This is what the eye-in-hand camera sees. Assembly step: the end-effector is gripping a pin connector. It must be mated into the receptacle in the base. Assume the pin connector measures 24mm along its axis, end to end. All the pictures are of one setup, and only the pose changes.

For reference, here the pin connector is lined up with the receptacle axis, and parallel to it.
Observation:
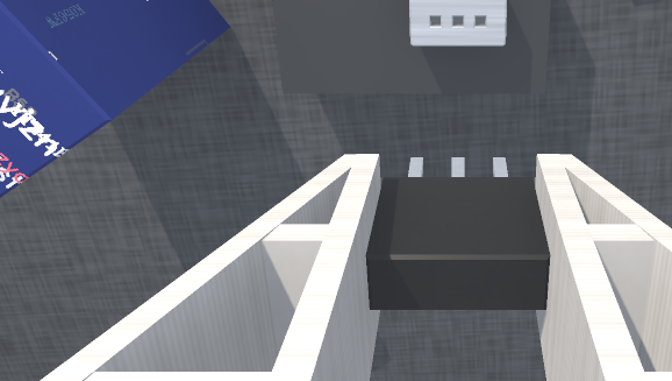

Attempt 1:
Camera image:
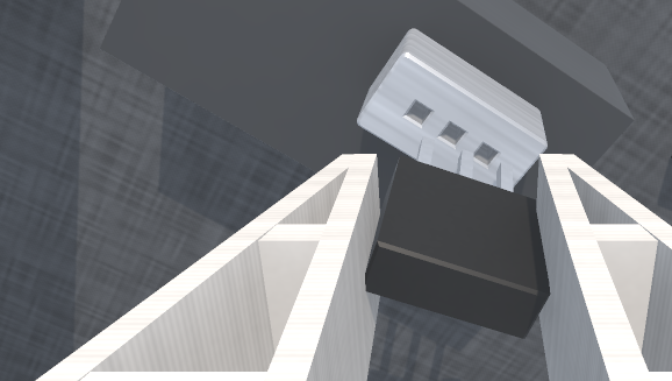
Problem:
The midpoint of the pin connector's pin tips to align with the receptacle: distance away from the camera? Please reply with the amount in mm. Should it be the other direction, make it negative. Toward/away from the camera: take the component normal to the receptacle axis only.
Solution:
-1.7

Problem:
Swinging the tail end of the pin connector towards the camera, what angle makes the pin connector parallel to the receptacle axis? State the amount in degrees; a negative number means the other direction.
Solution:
2.7

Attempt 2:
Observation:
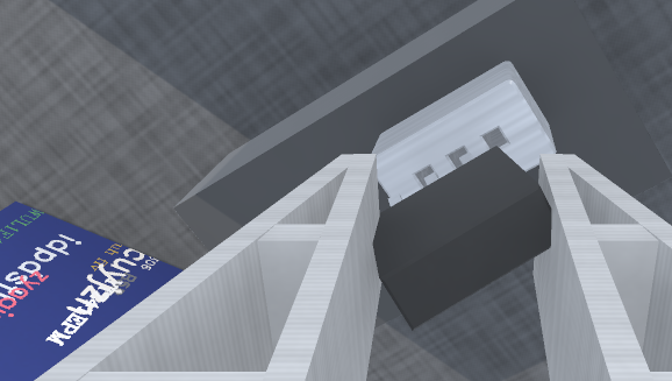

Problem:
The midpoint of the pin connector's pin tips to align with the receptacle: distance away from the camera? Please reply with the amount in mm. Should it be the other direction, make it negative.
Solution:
-2.5

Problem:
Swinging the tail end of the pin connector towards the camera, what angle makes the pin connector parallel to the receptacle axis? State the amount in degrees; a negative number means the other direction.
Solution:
-9.6

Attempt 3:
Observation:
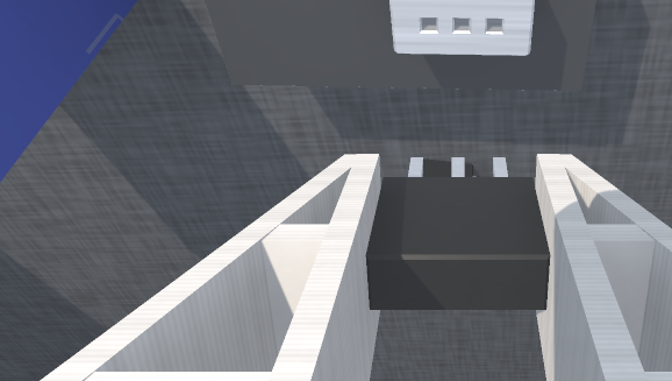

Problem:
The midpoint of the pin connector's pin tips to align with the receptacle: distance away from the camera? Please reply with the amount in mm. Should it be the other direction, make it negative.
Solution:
-1.6

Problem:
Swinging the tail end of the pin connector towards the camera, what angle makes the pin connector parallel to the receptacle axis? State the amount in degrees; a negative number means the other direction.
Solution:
-19.7
